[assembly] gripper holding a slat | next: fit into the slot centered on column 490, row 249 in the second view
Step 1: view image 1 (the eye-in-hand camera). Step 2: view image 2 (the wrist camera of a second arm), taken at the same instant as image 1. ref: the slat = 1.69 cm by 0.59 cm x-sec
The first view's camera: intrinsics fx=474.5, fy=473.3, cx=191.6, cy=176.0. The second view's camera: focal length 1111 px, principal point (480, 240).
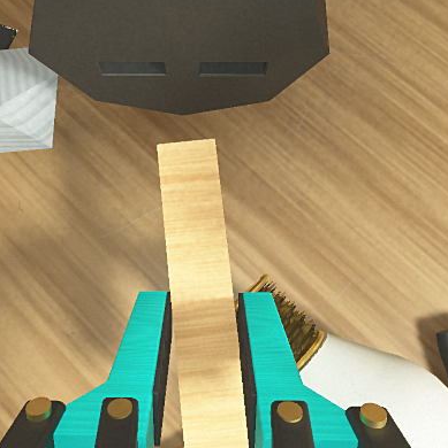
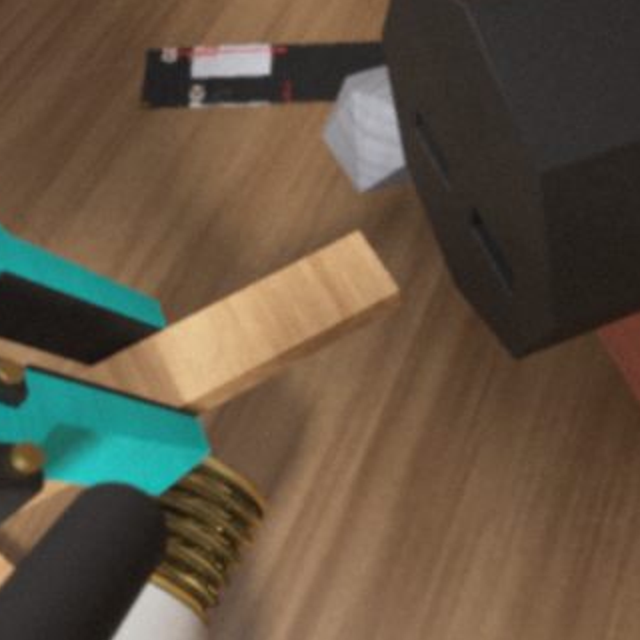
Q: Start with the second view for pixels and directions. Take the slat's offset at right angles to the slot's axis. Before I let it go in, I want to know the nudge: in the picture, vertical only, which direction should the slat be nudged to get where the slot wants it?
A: Down
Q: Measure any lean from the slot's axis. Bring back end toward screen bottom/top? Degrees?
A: Toward screen top, 8°
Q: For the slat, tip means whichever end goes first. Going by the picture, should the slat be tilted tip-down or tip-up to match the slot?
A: tip-down
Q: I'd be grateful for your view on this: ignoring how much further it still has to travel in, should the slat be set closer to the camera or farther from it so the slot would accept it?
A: closer
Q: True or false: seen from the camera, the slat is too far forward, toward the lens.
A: False
